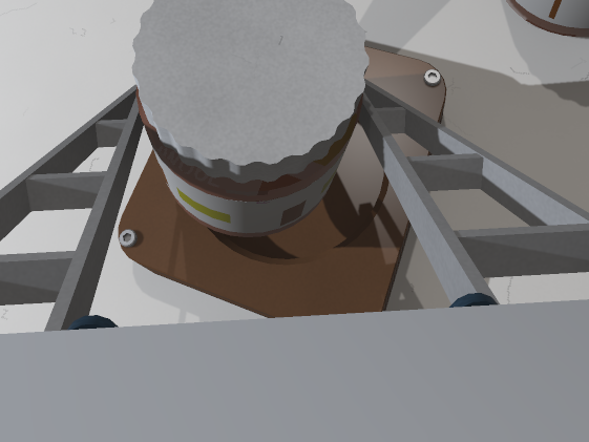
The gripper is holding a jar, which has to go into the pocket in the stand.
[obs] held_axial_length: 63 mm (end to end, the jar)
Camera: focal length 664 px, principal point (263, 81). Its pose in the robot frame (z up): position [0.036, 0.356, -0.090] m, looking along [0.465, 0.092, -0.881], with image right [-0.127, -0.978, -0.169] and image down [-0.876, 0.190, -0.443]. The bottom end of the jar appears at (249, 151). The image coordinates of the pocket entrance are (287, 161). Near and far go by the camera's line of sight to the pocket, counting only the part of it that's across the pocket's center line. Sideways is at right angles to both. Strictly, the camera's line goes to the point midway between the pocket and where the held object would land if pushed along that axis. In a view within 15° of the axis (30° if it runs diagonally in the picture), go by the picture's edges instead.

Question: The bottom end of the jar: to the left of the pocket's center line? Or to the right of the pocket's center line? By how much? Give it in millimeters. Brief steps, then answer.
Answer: Leading end at (249, 151), pocket at (287, 161)
Gap along the axis ≈ 11.1 mm
Pushed straight in, it lands at (256, 164)
Its miss has a component of 29.5 px left
Scale that way ≈ 3.35 px/mm
Offset = 29.5 / 3.35 = 8.8 mm
So: left, 8.8 mm
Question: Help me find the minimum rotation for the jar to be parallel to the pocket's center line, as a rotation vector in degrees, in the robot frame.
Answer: [-11, 4, 0]
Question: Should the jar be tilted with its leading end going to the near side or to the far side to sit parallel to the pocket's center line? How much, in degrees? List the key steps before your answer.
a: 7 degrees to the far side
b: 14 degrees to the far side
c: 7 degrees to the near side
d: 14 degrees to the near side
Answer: Leading end at (249, 151)
50 mm back along its center line: (250, 78)
If it were straight, that would be at (206, 70)
The difference has a component of 23.0 px to the near side
At about 3.98 px/mm, that's 23.0 / 3.98 = 5.8 mm
Its top leans asin(5.8 / 50) = 7° that way, so its leading end points to the far side
So: c
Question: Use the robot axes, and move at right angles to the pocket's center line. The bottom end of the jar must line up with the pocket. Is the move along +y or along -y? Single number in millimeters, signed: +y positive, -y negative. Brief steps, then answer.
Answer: Move right ≈ 8.8 mm, along [0.28, -0.96, 0.00]
Move to the far side ≈ -3.5 mm, along [0.96, 0.28, 0.00]
y: 8.8 × -0.96 + -3.5 × 0.28 = -9.4 mm
So: -9.4
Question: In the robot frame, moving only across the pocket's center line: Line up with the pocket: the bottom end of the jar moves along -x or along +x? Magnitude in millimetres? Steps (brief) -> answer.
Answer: Move right ≈ 8.8 mm, along [0.28, -0.96, 0.00]
Move to the far side ≈ -3.5 mm, along [0.96, 0.28, 0.00]
x: 8.8 × 0.28 + -3.5 × 0.96 = -0.9 mm
So: -x, 0.9 mm
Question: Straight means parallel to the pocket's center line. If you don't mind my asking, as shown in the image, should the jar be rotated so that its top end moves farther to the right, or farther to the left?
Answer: Its top end should move 9° farther to the left.
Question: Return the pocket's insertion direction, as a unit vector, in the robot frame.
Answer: [0.00, 0.00, -1.00]
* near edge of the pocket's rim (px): (329, 247)
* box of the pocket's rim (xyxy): [195, 76, 383, 257]
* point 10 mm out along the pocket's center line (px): (282, 149)
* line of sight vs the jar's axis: 18 degrees
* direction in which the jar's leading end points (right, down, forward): [-0.02, 0.41, 0.91]
